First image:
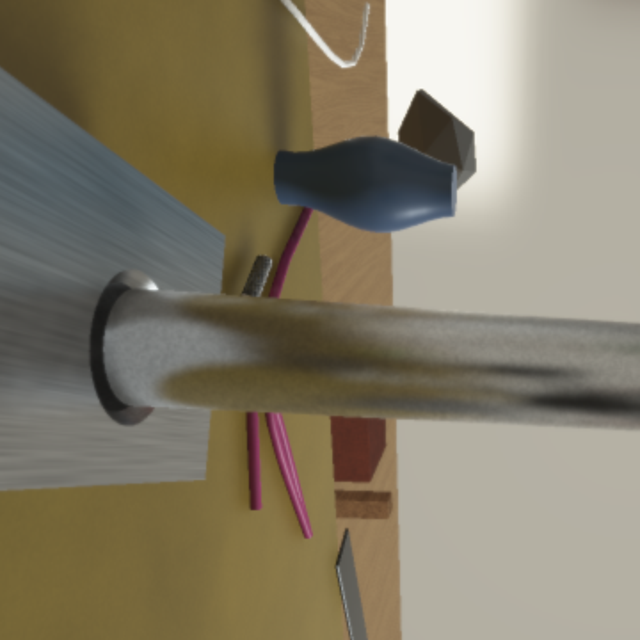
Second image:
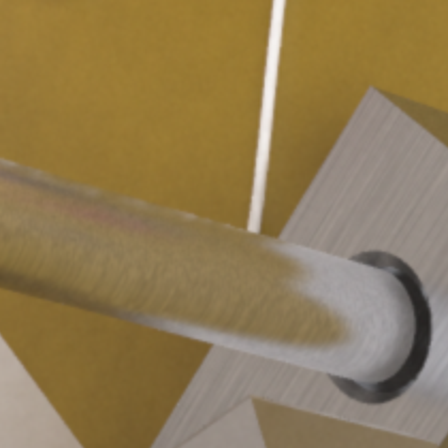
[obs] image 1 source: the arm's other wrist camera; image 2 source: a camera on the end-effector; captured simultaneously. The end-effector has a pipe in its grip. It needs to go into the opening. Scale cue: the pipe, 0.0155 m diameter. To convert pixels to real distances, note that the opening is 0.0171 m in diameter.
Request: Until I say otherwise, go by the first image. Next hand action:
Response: It's lined up and straight, so push it straight in.

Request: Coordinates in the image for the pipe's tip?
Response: (135, 347)

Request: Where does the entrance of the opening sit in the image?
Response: (133, 348)

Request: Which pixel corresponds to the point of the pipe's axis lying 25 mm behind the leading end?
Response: (331, 359)

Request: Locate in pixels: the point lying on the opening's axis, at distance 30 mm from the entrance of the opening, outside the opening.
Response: (368, 360)

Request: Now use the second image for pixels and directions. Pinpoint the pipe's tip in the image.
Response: (369, 324)

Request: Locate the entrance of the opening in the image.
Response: (370, 325)

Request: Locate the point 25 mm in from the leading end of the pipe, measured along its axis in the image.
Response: (221, 283)

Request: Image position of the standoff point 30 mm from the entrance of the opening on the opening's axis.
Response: (191, 275)

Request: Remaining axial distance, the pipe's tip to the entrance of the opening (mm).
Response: 0.2 mm

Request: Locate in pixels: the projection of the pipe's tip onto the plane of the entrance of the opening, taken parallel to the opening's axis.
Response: (370, 324)

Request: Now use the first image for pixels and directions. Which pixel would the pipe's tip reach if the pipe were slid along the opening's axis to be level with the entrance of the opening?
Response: (134, 347)

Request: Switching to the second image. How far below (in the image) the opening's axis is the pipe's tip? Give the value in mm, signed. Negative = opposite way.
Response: -0.1
